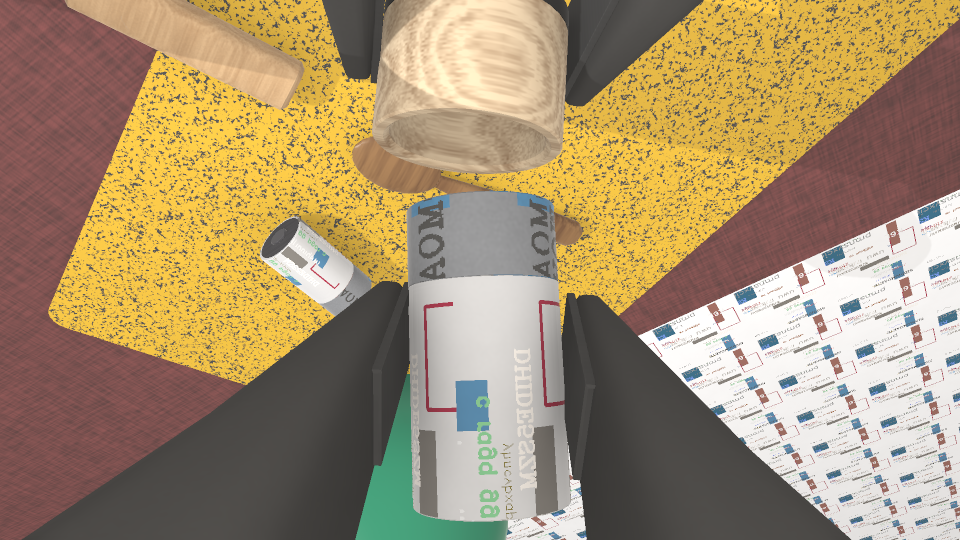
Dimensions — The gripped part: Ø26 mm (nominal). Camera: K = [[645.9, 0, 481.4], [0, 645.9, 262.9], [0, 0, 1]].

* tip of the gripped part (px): (480, 209)
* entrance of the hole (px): (467, 145)
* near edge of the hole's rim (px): (468, 115)
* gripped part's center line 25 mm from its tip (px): (486, 351)
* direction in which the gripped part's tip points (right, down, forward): [-0.04, -0.99, 0.16]
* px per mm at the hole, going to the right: 5.5
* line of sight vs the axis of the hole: 70.4°

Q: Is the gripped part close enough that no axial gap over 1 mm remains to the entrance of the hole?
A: no
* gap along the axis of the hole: 12 mm
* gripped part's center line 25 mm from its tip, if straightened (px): (470, 351)
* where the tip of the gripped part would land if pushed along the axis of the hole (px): (484, 145)

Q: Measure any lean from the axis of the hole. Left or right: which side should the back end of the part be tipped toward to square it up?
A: Left

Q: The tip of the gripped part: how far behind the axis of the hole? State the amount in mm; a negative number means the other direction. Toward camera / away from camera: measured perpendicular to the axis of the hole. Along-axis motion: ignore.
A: -1
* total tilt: 6.3°
